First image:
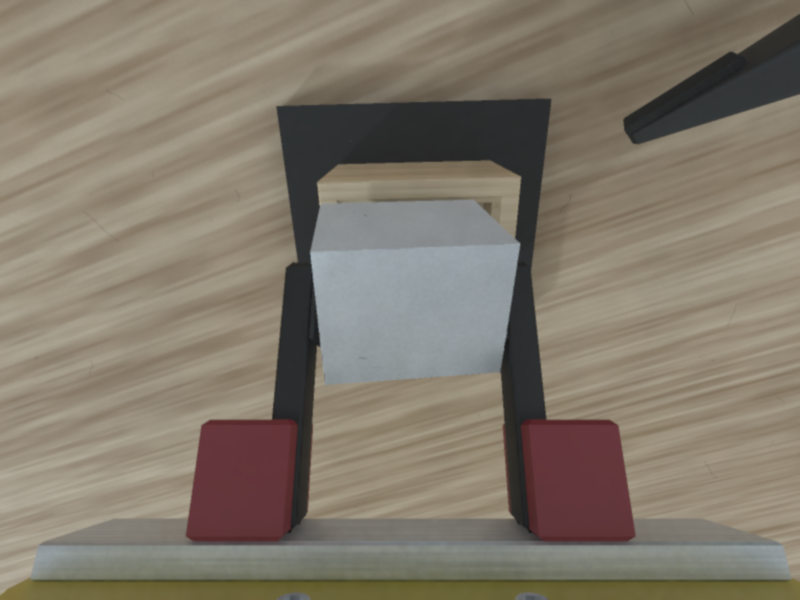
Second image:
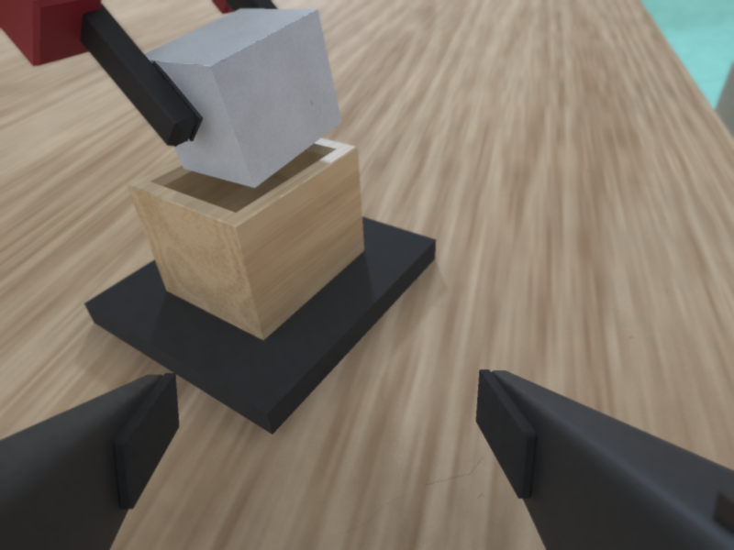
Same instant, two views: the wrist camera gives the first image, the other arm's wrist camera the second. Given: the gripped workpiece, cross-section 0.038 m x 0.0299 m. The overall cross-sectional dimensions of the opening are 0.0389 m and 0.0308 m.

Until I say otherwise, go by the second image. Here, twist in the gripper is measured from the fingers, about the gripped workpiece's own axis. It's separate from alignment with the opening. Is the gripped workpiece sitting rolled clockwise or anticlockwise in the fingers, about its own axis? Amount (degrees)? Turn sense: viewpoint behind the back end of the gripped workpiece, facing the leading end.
0°
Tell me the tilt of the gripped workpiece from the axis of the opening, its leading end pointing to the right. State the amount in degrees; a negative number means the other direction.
7
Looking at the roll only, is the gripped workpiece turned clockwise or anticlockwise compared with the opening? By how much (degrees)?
1° clockwise
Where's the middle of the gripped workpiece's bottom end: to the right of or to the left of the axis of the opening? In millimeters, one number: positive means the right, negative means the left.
6.1
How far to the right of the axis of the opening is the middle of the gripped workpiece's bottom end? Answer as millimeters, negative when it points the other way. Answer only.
6.1
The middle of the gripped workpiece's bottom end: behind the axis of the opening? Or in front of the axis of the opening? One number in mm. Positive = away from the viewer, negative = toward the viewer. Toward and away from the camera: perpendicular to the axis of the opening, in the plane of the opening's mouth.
1.7
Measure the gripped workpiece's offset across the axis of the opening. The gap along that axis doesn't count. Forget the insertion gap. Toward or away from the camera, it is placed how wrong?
Too far away from the camera
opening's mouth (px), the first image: [419, 261]
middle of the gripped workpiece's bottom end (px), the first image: [398, 257]
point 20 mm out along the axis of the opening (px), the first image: [423, 290]
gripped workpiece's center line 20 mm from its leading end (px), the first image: [408, 292]
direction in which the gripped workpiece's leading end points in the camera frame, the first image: [-0.11, -0.47, 0.87]
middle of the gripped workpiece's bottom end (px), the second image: [264, 145]
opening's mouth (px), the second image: [246, 164]
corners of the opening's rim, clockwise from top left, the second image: [160, 180], [254, 131], [327, 150], [236, 207]
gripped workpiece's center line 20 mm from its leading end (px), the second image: [242, 78]
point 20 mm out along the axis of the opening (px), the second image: [232, 97]
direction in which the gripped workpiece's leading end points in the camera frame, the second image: [0.17, 0.74, 0.65]
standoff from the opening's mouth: 4.4 mm
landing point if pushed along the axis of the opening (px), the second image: [266, 159]
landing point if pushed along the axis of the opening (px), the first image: [398, 252]
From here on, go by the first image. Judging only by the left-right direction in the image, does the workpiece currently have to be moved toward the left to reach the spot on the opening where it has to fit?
No
